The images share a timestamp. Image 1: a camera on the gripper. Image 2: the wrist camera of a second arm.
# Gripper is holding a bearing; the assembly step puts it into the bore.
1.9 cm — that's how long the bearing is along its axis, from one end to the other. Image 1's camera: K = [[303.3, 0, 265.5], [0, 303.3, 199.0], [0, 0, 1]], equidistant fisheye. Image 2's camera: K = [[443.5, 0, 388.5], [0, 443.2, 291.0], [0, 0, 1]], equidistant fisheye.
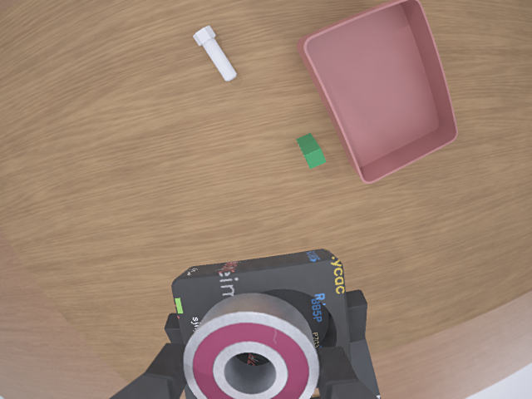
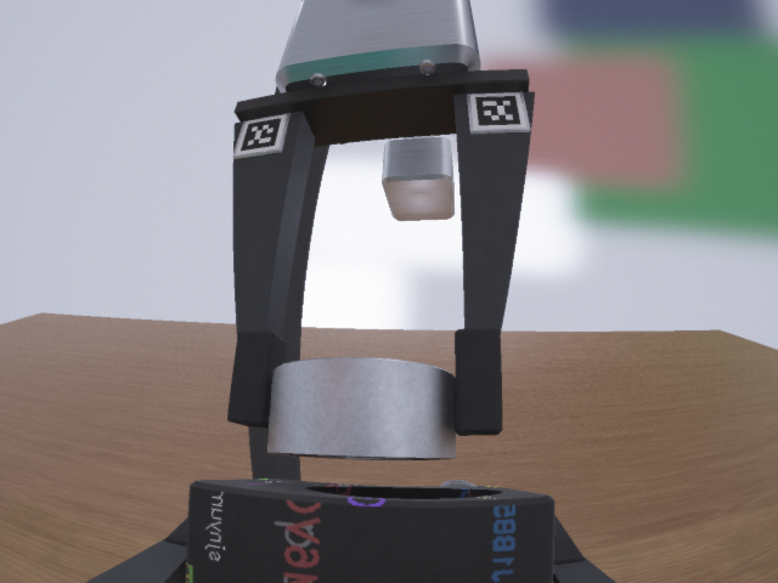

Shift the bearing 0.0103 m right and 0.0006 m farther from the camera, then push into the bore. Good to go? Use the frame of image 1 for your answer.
Yes. It's already straight, so go ahead.
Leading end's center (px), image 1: x=254, y=347
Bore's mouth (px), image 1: x=281, y=340
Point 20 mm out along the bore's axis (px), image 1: x=283, y=366
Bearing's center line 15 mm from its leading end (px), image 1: x=251, y=367
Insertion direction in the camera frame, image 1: [0.03, 0.00, 1.00]
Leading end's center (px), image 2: x=361, y=458
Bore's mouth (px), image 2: x=404, y=492
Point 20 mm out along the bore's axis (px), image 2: x=406, y=406
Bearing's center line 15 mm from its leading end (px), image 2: x=363, y=396
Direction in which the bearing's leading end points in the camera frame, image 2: [-0.02, 0.92, -0.39]
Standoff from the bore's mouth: 0.0075 m
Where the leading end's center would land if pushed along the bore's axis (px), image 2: x=360, y=489
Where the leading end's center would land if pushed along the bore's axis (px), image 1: x=255, y=338
